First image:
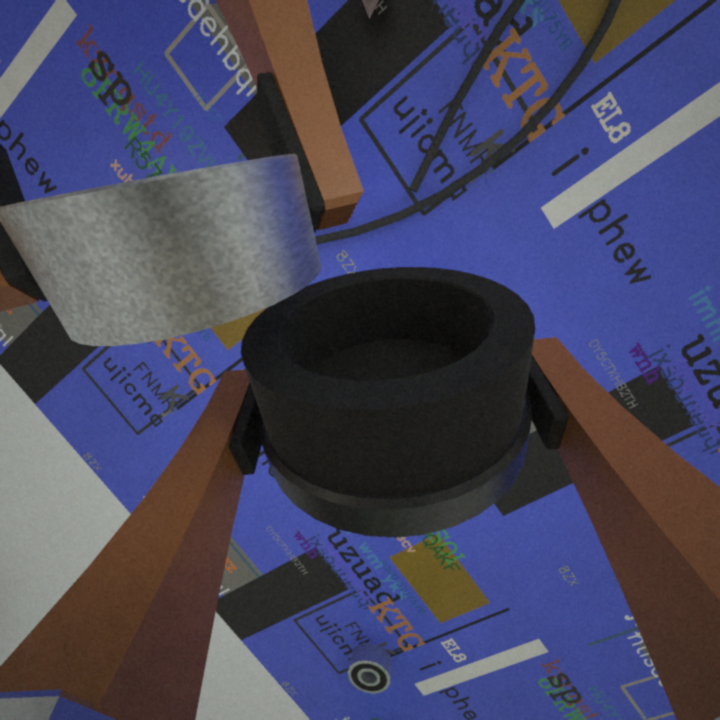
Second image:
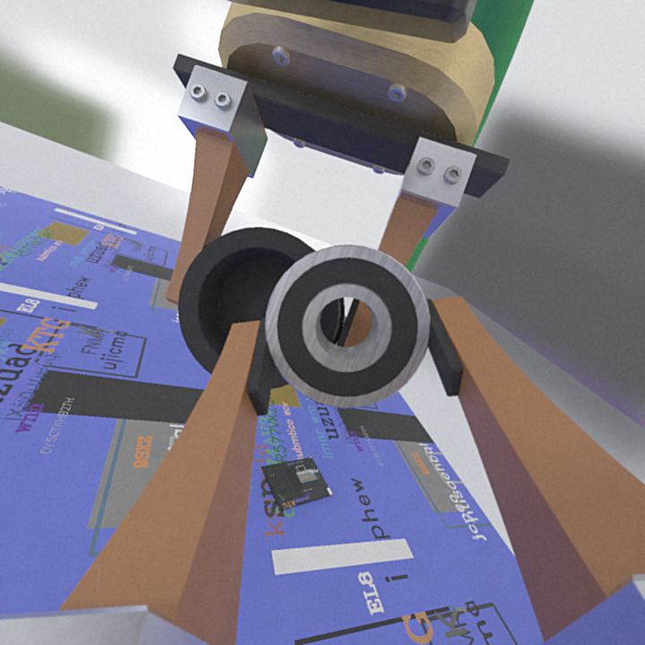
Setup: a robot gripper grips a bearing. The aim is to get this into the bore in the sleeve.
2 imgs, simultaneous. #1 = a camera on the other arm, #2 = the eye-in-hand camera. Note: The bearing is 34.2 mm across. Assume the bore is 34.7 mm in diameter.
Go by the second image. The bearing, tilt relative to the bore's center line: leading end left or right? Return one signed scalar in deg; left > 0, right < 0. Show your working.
Leading end at (345, 321)
10 mm back along its center line: (346, 326)
If it were straight, that would be at (345, 322)
The difference has a component of 0.9 px right
At about 4.57 px/mm, that's 0.9 / 4.57 = 0.2 mm
Its tail end leans asin(0.2 / 10) = 1° that way, so its leading end points left
Answer: +1
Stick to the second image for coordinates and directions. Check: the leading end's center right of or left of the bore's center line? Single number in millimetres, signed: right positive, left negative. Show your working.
Leading end at (345, 321), bore at (256, 309)
Gap along the axis ≈ 10.1 mm
Pushed straight in, it lands at (346, 320)
Its miss has a component of 89.3 px right
Scale that way ≈ 3.52 px/mm
Offset = 89.3 / 3.52 = 25.4 mm
Answer: +25.4
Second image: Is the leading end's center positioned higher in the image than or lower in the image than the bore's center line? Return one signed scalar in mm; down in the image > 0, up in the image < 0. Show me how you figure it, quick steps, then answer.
Leading end at (345, 321), bore at (256, 309)
Gap along the axis ≈ 10.1 mm
Pushed straight in, it lands at (346, 320)
Its miss has a component of 11.5 px down in the image
Scale that way ≈ 3.55 px/mm
Offset = 11.5 / 3.55 = 3.2 mm
Answer: +3.2
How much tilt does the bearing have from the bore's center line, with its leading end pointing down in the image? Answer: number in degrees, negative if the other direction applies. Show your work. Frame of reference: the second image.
Leading end at (345, 321)
10 mm back along its center line: (346, 326)
If it were straight, that would be at (345, 322)
The difference has a component of 3.5 px down in the image
At about 4.55 px/mm, that's 3.5 / 4.55 = 0.8 mm
Its tail end leans asin(0.8 / 10) = 5° that way, so its leading end points up in the image
Answer: -5
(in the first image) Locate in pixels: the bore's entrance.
(381, 316)
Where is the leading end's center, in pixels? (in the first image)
(204, 289)
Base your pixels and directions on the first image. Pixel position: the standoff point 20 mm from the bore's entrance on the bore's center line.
(369, 186)
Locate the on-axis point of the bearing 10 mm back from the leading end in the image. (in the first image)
(176, 216)
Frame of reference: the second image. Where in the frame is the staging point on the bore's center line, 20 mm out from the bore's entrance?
(232, 308)
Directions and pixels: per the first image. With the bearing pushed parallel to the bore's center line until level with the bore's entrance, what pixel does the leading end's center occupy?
(226, 349)
